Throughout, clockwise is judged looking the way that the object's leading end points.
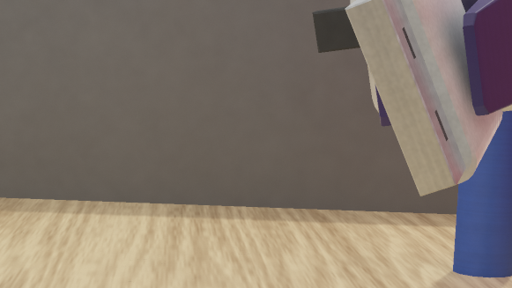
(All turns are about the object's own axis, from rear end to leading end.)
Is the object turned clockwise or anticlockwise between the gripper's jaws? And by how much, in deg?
Clockwise, 13°
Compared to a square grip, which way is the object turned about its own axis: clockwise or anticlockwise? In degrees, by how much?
Clockwise, 13°
